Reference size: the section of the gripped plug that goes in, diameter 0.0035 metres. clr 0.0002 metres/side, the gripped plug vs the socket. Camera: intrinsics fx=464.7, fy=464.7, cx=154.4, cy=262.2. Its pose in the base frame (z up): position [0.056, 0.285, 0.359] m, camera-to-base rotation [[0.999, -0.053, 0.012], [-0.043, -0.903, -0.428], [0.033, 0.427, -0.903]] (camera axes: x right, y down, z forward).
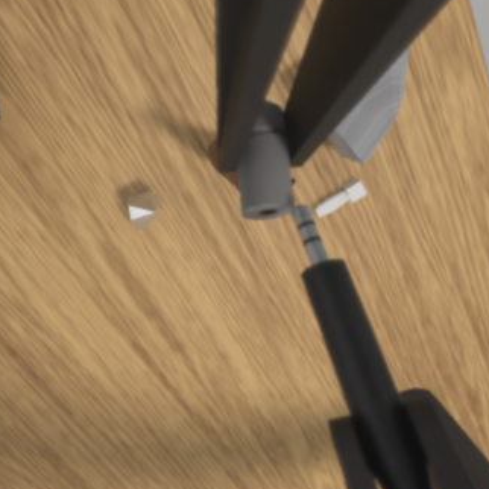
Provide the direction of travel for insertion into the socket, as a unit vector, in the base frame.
[0.00, 0.79, -0.61]
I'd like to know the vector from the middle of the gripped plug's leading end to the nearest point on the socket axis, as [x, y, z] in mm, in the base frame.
[-5.0, -2.9, -3.7]
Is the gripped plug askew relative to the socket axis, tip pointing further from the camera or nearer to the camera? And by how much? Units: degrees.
12 degrees further
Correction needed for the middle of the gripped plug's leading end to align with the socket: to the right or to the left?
left
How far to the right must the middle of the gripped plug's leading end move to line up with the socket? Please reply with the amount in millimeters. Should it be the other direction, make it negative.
-6.2
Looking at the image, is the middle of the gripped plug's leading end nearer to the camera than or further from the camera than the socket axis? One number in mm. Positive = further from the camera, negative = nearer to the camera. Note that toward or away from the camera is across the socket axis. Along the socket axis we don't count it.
-3.0
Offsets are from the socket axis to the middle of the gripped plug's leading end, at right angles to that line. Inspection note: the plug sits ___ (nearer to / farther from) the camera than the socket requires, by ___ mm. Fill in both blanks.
Nearer to, 3.0 mm
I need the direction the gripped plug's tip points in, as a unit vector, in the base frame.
[-0.12, 0.60, -0.79]
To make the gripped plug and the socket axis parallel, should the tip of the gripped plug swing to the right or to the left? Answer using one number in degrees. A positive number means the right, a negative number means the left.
+11
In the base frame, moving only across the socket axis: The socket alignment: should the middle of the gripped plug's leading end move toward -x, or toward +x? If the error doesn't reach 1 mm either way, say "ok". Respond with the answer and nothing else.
-x
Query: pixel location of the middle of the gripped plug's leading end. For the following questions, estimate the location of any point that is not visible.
(299, 207)
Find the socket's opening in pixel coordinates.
(268, 211)
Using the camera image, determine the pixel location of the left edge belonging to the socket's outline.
(258, 213)
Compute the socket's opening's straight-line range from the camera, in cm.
10.1 cm
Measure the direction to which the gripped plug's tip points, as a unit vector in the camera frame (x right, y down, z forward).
[-0.17, -0.88, 0.45]
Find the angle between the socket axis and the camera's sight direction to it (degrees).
73
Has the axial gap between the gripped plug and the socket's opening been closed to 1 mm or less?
yes
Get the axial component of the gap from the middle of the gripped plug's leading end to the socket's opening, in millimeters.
1.0
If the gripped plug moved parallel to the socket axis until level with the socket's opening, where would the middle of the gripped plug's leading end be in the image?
(298, 203)
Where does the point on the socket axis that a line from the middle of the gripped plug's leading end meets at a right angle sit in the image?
(268, 216)
